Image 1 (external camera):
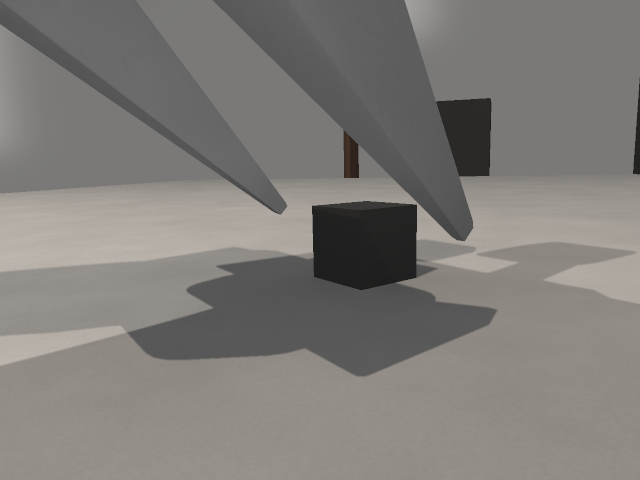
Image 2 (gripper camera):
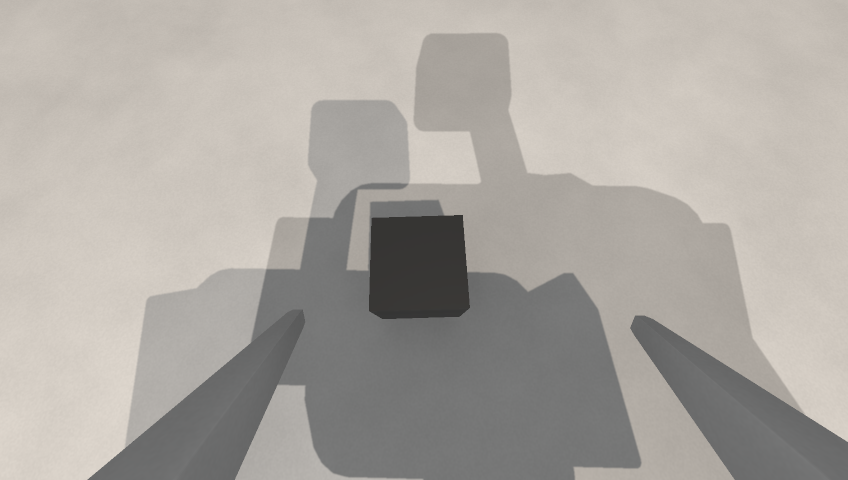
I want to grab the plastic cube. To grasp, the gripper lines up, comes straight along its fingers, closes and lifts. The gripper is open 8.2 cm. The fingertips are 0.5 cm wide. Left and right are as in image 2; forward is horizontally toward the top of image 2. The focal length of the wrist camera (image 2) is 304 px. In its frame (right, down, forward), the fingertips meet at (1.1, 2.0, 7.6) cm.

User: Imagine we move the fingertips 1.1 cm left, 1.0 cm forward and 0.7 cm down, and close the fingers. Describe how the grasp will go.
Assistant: It's held firmly, and lifts cleanly.

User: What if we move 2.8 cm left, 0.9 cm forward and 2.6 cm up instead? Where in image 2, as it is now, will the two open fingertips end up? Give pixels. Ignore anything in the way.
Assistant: (99, 253) and (555, 260)

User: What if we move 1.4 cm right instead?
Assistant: (358, 315) and (688, 321)

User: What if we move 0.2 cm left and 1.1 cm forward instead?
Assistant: (301, 272) and (614, 277)
